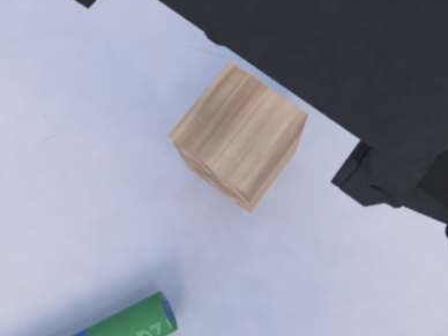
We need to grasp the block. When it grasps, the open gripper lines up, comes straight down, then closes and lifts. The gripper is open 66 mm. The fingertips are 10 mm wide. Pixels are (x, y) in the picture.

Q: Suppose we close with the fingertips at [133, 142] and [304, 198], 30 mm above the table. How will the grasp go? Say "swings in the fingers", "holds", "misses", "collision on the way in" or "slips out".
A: holds
